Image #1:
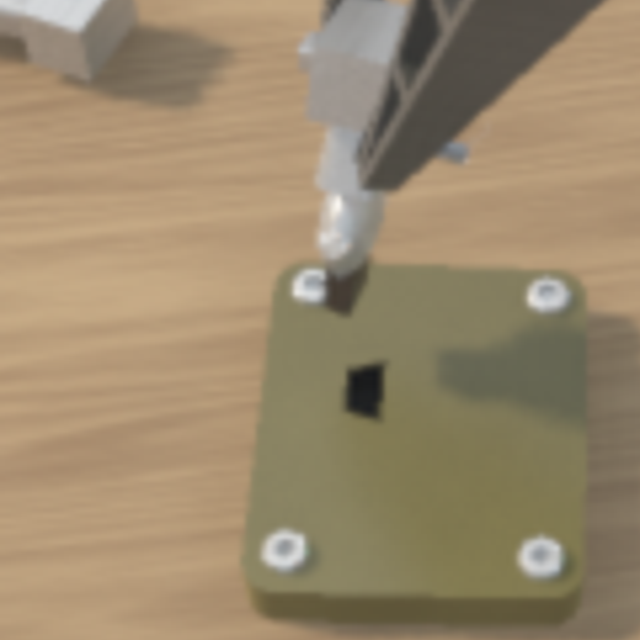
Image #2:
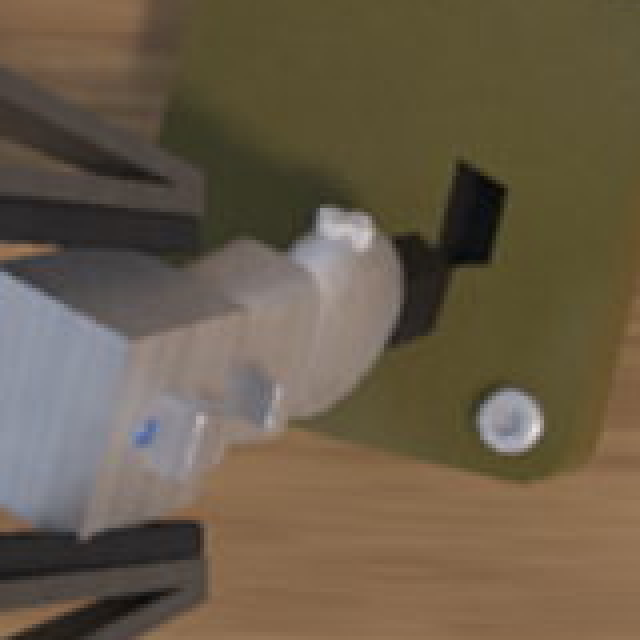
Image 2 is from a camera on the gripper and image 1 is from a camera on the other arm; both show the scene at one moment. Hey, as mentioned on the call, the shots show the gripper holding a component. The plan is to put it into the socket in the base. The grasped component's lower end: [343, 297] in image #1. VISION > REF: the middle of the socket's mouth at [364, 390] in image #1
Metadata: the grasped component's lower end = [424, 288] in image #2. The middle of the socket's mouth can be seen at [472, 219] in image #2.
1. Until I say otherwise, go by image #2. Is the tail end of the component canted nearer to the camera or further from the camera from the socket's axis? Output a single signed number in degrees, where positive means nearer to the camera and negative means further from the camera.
-9
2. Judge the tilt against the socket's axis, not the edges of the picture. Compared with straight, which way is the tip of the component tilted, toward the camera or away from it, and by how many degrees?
Toward the camera, 9°
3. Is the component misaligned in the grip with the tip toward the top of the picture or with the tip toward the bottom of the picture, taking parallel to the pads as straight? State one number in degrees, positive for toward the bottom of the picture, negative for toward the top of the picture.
-14
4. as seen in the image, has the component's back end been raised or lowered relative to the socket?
it's been lowered.
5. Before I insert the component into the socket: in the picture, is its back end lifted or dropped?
Dropped
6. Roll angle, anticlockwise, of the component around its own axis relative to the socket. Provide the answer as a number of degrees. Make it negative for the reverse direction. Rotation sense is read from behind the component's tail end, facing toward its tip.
-12
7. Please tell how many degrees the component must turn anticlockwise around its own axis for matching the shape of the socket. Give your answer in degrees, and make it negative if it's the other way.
+12
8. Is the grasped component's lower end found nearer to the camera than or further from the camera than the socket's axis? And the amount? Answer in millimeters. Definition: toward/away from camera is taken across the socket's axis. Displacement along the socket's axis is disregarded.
Nearer, 2.2 mm
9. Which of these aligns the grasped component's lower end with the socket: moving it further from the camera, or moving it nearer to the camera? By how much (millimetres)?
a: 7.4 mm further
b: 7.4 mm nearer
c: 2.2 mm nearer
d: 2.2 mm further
d
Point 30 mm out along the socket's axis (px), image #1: [352, 247]
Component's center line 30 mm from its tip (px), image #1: [366, 99]
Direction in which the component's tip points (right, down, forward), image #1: [-0.20, 0.75, 0.63]
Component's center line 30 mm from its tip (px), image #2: [153, 372]
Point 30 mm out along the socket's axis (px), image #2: [302, 180]
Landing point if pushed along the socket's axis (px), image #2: [482, 296]
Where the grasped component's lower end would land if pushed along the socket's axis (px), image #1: [348, 351]
